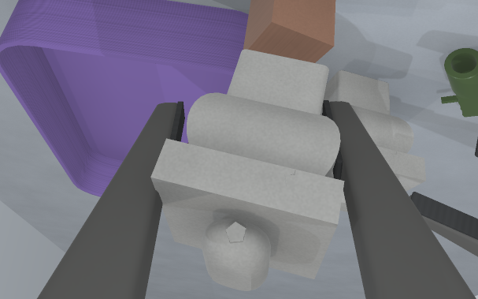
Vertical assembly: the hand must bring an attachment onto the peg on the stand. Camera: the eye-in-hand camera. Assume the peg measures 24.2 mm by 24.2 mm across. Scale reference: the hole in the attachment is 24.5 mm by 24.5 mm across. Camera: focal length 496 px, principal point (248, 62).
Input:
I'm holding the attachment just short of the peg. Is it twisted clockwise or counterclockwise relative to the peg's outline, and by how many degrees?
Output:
Counterclockwise, 25 degrees.
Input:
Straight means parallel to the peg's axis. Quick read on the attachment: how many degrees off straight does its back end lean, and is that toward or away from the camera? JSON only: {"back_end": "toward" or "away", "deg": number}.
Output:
{"back_end": "toward", "deg": 3}
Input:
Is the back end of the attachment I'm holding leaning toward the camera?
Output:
Yes.
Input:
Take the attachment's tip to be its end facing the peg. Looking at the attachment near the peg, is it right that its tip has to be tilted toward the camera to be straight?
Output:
Yes
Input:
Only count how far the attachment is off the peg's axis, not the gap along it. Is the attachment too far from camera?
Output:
No
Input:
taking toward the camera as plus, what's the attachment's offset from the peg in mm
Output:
+2 mm
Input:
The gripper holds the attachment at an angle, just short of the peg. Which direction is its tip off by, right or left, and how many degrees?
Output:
Right, 7 degrees
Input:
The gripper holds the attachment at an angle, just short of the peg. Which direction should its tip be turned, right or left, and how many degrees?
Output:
Left, 7 degrees
